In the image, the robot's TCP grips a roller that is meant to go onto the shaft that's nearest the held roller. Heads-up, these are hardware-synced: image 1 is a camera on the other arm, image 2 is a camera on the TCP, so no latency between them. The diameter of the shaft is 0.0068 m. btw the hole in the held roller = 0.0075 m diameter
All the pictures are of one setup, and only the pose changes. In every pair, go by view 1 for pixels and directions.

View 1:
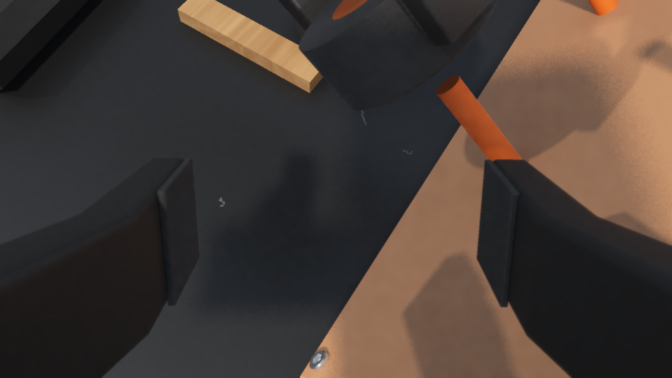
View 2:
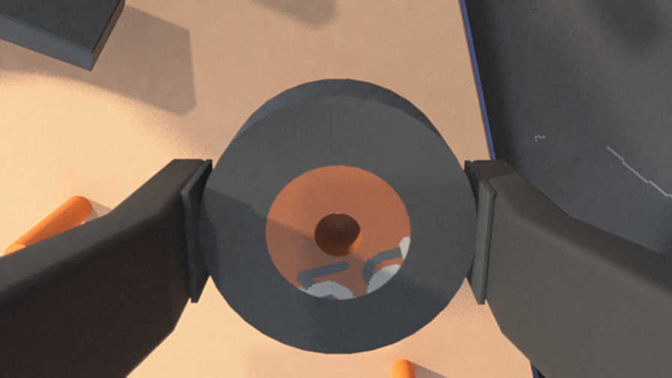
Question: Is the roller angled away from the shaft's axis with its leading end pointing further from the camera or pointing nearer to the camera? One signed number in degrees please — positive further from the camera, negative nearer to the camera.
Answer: 0
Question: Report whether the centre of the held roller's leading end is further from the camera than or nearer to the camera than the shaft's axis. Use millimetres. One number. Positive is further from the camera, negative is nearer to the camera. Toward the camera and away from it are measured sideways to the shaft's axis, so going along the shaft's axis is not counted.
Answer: 0
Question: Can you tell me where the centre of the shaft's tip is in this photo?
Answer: (447, 84)
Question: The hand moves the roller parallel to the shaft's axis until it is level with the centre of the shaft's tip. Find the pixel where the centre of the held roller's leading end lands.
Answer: (447, 84)
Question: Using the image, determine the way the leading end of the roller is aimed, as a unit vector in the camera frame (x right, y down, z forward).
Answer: [0.64, 0.67, 0.38]

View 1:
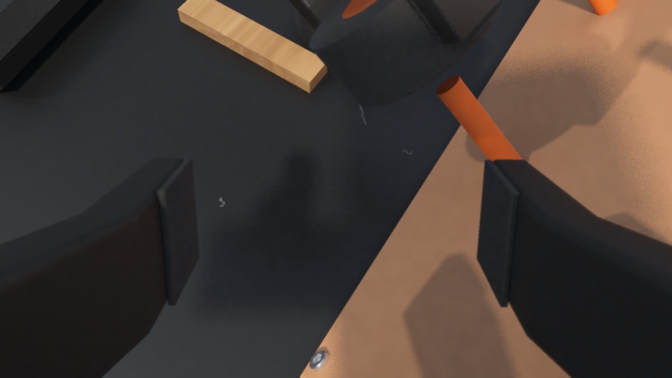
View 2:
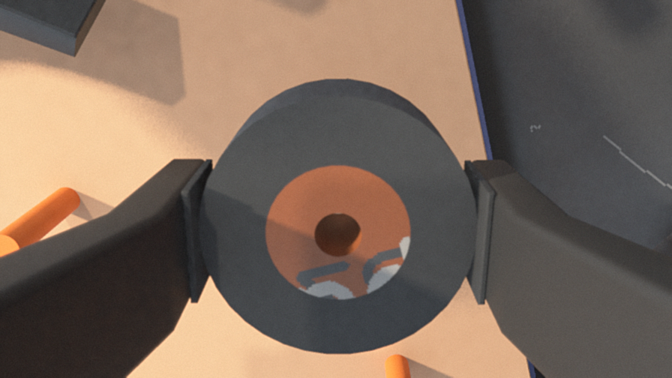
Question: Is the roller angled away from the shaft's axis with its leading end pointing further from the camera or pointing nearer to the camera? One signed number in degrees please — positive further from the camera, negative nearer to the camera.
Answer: 0
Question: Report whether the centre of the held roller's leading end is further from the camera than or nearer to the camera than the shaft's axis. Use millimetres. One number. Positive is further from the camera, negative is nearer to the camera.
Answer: 3
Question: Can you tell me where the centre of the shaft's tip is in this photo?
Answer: (447, 84)
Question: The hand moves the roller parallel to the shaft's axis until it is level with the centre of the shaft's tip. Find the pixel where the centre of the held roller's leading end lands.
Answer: (450, 76)
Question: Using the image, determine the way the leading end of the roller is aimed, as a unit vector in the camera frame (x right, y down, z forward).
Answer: [0.64, 0.67, 0.38]
